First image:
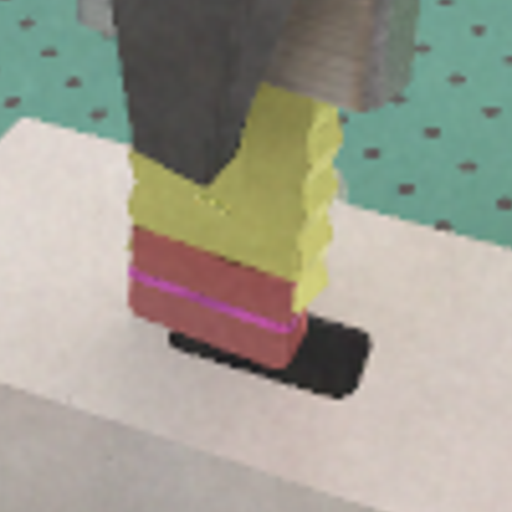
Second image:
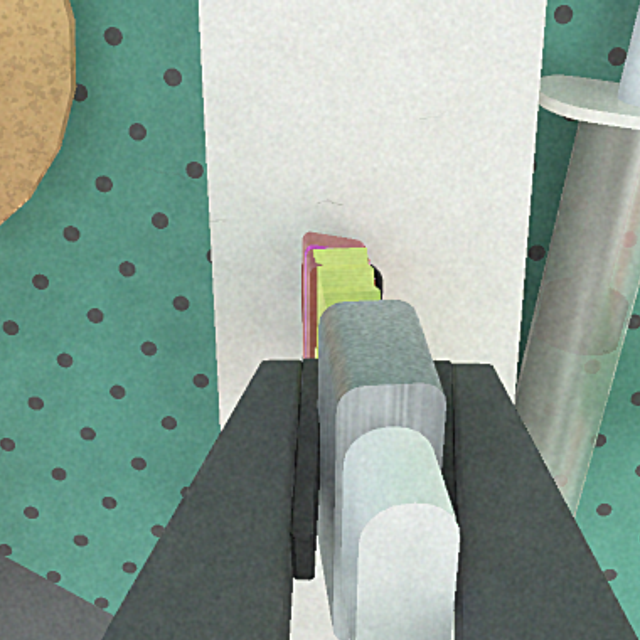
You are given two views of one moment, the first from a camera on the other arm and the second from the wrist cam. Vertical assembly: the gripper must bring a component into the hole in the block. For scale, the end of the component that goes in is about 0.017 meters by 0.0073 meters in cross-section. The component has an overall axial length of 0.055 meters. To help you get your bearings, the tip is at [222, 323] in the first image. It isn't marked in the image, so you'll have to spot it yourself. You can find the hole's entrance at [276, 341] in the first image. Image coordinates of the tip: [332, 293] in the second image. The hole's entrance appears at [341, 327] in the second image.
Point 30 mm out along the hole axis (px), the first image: [254, 71]
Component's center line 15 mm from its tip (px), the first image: [231, 185]
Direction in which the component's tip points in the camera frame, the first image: [-0.07, 0.86, 0.50]
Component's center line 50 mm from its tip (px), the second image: [396, 566]
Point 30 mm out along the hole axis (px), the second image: [332, 458]
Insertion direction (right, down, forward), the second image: [0.02, -0.52, 0.85]
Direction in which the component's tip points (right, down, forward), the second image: [-0.12, -0.57, 0.81]
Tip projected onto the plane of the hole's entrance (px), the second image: [332, 289]
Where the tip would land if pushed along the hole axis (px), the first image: [223, 334]

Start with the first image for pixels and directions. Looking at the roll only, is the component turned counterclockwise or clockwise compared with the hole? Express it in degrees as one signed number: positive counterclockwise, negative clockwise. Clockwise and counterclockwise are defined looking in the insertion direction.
-1

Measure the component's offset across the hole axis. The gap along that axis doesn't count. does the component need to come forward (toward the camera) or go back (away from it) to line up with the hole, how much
forward, 1.7 mm

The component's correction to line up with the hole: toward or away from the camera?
Toward

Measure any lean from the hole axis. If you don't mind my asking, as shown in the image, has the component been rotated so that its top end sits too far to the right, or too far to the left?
Its top end sits 8° too far to the right.

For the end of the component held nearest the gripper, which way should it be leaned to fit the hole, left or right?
left

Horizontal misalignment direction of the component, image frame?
left

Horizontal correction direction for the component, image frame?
right
